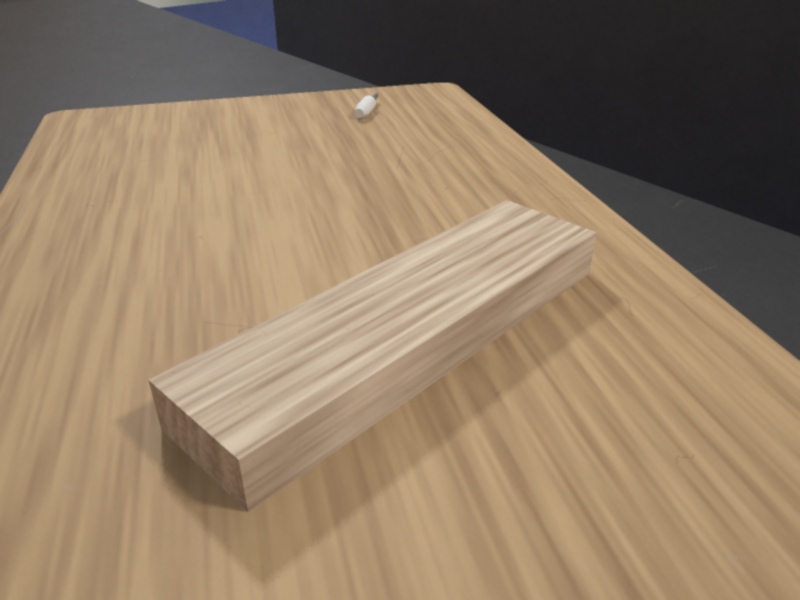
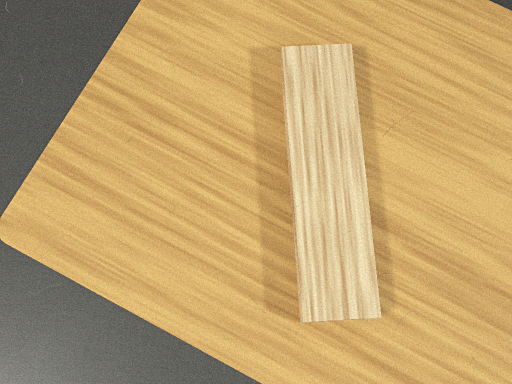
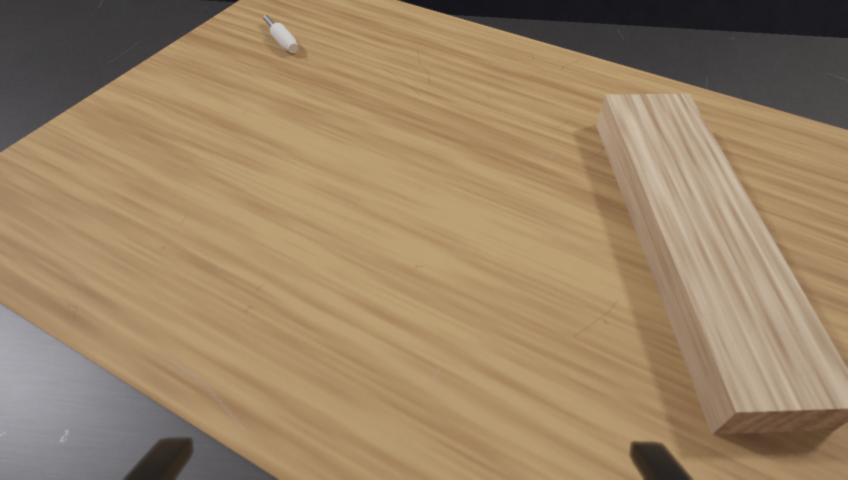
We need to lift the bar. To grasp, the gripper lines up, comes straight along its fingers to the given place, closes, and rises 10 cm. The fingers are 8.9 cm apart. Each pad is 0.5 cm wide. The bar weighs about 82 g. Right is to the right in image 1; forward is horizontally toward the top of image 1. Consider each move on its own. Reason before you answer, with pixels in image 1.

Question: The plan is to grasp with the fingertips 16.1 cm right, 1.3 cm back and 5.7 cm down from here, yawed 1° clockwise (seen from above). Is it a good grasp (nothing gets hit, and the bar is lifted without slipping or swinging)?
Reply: Open fingertips: (313, 260) and (498, 372)
Their height above the table: 1.6 cm
Way in: clear.
The fingers overlap it by 0.7 cm from their tips.
Width at the pads: 4.3 cm
Once gripped, the pads press on it about 5° from head-on.
Weight: about 82 g
Center of mass: (409, 316)
The pads can hold that.
Answer: Yes

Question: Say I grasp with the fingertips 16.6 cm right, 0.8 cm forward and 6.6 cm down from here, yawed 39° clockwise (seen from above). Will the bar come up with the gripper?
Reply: Open fingertips: (400, 241) and (421, 375)
Their height above the table: 0.7 cm
Way in: a finger hits the bar at (365, 356).
Answer: No.

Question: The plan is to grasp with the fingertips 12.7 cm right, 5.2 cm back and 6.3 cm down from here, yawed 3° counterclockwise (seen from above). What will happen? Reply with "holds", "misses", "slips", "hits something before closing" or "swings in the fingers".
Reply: Open fingertips: (191, 339) and (388, 485)
Their height above the table: 1.0 cm
Way in: clear.
The fingers overlap it by 1.6 cm from their tips.
Width at the pads: 4.3 cm
Once gripped, the pads press on it head-on.
Weight: about 82 g
Center of mass: (409, 316)
The pads can hold that.
Answer: holds

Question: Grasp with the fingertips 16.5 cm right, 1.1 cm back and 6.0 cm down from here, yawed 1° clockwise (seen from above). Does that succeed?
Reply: Open fingertips: (326, 265) and (511, 376)
Their height above the table: 1.3 cm
Way in: clear.
The fingers overlap it by 1.1 cm from their tips.
Width at the pads: 4.3 cm
Once gripped, the pads press on it about 5° from head-on.
Weight: about 82 g
Center of mass: (409, 316)
The pads can hold that.
Answer: Yes
